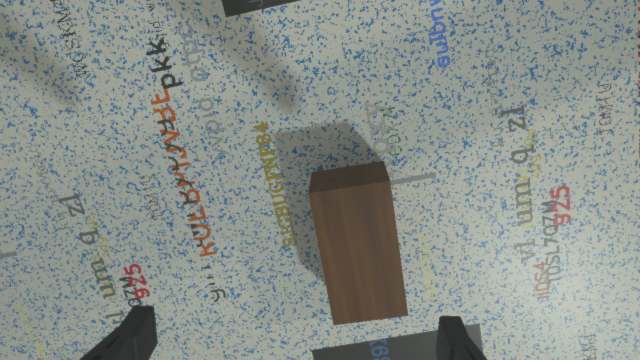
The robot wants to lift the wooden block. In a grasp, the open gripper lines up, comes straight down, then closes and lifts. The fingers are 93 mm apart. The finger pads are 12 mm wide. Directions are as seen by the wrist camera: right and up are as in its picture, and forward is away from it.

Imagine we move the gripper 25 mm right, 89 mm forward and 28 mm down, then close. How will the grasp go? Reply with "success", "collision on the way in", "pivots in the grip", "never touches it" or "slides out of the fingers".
never touches it
